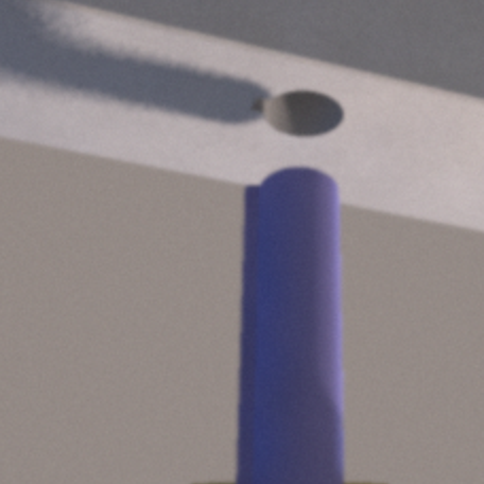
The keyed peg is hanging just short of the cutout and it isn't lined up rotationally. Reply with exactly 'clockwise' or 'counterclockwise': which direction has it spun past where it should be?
counterclockwise
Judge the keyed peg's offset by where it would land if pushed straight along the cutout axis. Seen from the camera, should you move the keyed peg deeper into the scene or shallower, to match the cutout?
Deeper
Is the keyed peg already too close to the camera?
Yes
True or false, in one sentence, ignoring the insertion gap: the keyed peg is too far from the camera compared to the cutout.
False, it is not too far from the camera.
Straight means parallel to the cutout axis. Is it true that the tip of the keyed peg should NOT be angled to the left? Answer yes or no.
yes
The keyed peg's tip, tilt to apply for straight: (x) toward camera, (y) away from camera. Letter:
x
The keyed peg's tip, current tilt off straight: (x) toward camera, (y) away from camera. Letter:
y
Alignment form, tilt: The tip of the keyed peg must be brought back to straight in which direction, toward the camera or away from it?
The tip must be brought back 6° toward the camera.
